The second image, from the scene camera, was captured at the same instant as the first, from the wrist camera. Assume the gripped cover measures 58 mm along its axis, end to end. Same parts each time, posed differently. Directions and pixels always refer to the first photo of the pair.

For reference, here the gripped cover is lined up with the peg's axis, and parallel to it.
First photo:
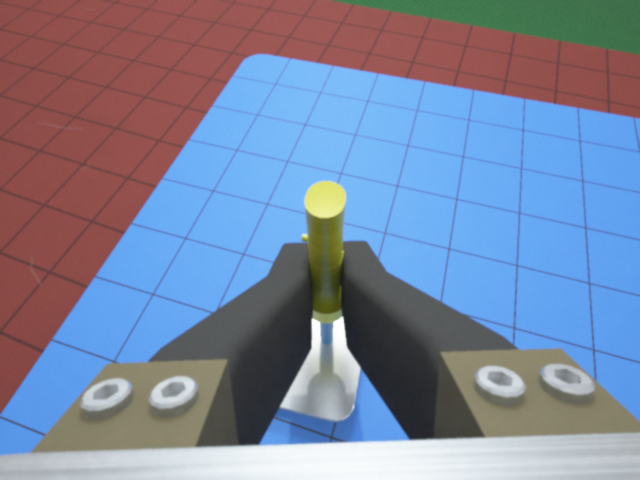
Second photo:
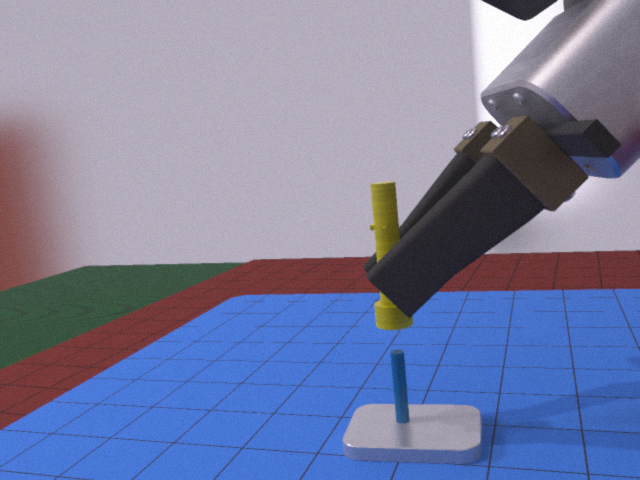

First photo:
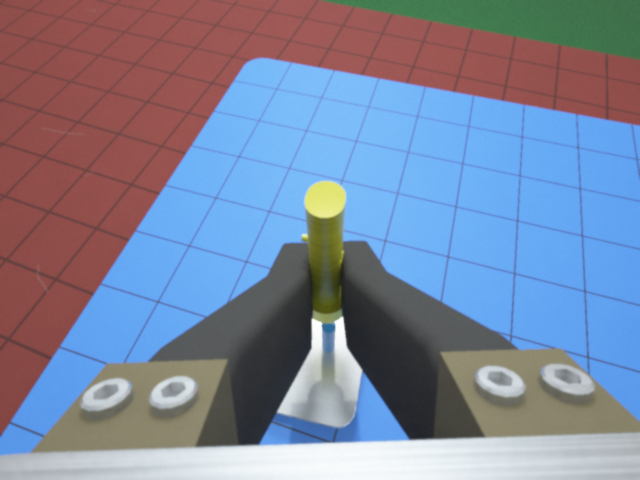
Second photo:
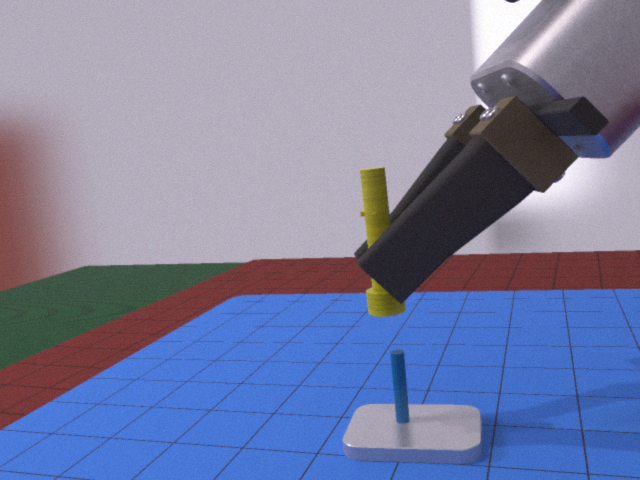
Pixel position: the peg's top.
(328, 325)
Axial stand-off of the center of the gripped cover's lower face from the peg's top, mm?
17 mm

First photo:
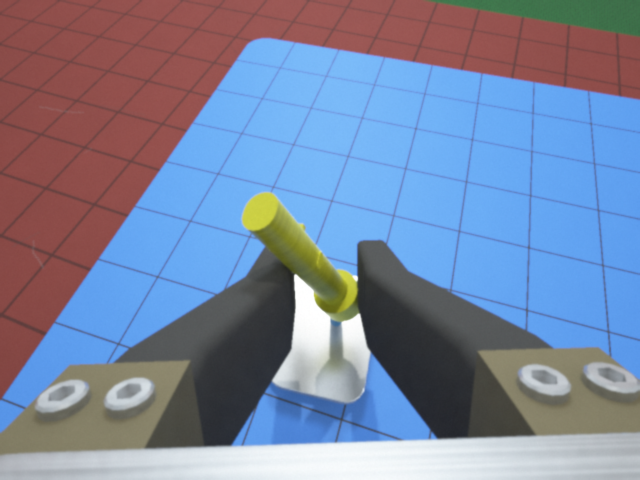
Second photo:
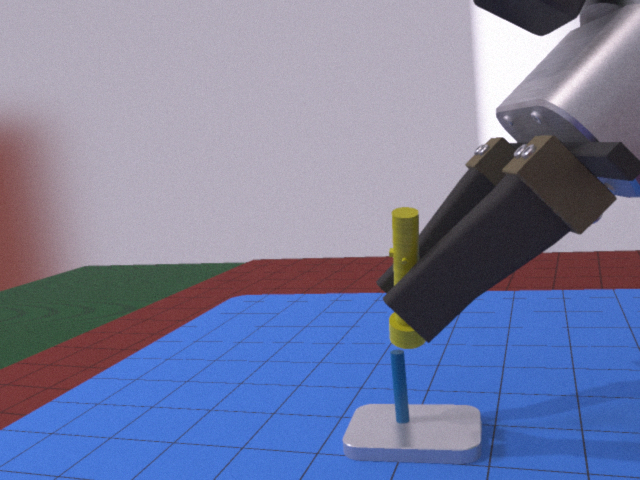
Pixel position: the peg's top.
(337, 292)
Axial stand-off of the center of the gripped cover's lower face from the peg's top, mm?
5 mm
